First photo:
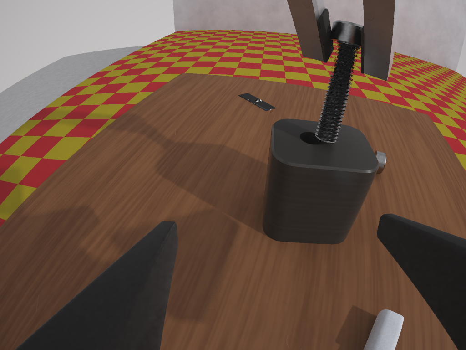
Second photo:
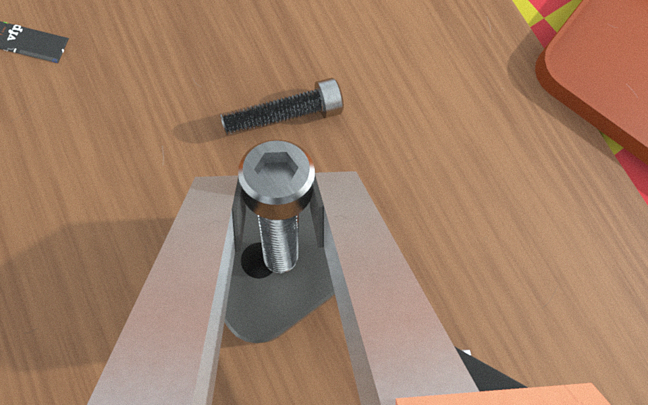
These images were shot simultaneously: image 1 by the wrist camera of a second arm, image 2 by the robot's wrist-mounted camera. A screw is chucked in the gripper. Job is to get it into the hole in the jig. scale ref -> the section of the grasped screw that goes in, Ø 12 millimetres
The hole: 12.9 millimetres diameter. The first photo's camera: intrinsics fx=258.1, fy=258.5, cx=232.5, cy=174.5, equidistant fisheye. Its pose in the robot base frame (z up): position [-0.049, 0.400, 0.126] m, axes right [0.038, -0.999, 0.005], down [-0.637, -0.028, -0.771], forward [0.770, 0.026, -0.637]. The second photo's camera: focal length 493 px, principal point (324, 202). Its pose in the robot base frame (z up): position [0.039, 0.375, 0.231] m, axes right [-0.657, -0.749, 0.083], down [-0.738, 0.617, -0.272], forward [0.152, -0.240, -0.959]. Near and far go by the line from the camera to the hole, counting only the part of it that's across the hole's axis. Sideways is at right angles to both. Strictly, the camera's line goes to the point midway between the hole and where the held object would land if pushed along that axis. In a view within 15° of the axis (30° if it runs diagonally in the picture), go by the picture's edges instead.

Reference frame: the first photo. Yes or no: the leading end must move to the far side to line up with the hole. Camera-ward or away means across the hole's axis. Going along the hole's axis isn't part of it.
yes

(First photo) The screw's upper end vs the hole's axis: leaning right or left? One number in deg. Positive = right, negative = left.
+3

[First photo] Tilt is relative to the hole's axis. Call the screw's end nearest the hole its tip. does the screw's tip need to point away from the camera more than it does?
yes
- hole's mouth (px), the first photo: (311, 138)
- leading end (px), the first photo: (325, 139)
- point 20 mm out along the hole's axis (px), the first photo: (318, 103)
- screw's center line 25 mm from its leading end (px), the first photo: (337, 92)
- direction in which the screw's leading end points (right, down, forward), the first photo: [-0.13, 0.86, 0.50]
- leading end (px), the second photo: (280, 257)
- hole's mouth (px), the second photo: (259, 260)
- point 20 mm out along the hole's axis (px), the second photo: (256, 250)
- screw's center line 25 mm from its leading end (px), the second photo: (279, 227)
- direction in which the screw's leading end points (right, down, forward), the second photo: [-0.06, 0.47, 0.88]
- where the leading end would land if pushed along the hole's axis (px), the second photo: (280, 259)
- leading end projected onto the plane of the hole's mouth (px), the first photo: (324, 143)
